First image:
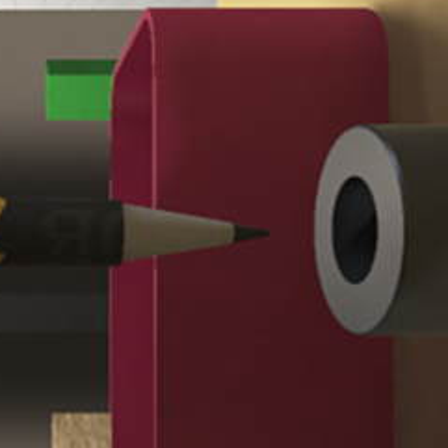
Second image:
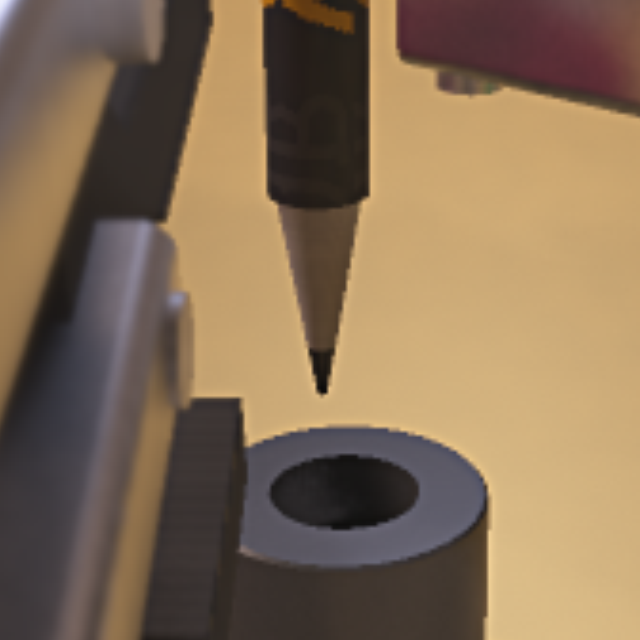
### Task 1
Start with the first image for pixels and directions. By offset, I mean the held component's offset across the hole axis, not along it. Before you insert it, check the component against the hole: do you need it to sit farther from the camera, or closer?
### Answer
Closer

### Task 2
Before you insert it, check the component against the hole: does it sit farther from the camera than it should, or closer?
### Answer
Farther

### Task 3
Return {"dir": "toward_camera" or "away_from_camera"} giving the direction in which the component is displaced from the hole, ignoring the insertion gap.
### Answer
{"dir": "away_from_camera"}
